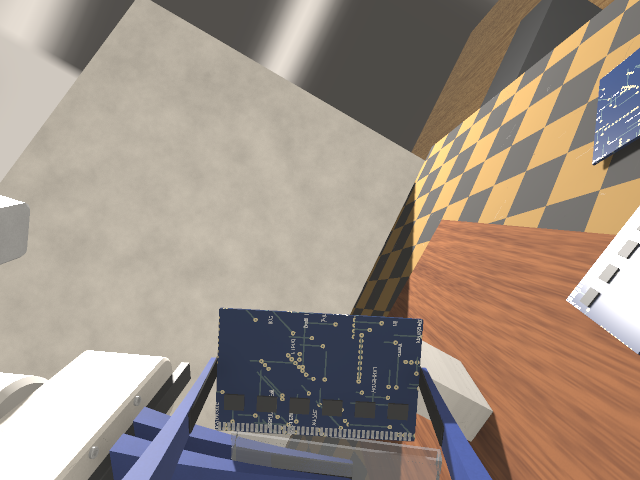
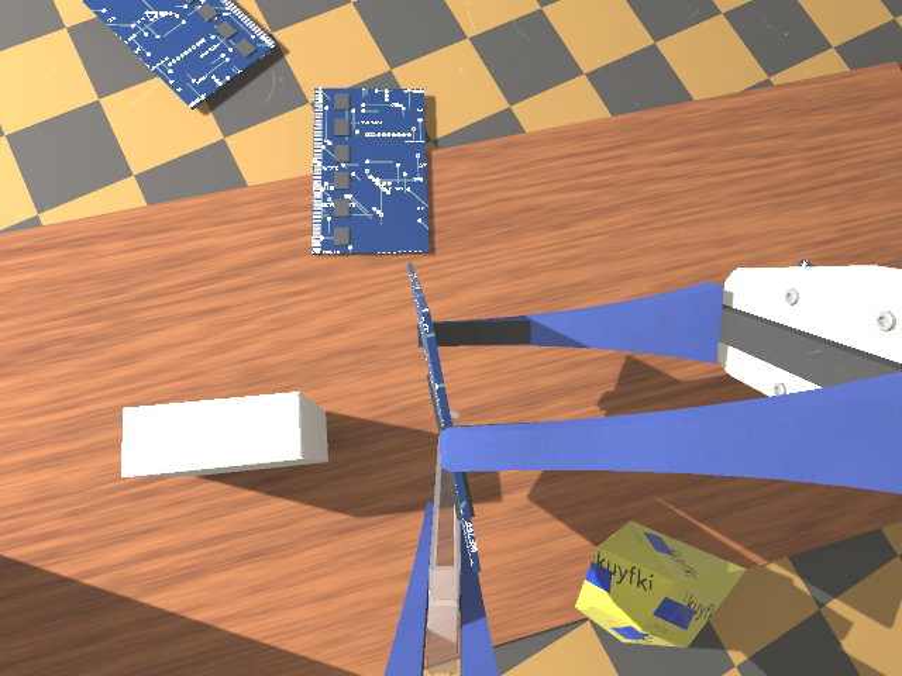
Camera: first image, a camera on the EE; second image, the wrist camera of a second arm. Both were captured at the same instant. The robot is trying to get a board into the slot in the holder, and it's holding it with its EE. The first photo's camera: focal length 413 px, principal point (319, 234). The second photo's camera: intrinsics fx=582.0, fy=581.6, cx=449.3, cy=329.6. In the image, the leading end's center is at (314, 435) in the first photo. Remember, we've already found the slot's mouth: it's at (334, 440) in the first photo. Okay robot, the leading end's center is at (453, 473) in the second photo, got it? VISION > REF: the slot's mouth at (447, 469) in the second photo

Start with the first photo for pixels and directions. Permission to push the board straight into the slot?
No. Swing the board's tail end 12 deg toward the camera, pivoting on its leading end. Twist it 7 deg clockwise, as seen from its tail end. Move the board 8.6 mm right and 0.9 mm away from the camera. Then slide it straight in.
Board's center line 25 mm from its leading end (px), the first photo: (317, 379)
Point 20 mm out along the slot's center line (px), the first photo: (336, 402)
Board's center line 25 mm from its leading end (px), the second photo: (436, 387)
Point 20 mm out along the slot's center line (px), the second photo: (449, 403)
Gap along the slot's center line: 3.2 mm
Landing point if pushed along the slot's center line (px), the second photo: (453, 484)
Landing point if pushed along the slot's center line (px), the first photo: (314, 441)
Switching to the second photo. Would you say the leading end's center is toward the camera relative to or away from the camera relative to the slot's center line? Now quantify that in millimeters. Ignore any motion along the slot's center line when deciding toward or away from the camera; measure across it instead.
Toward, 8.5 mm
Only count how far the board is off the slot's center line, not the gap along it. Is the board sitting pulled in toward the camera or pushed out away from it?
Pulled in toward the camera, 8.5 mm.
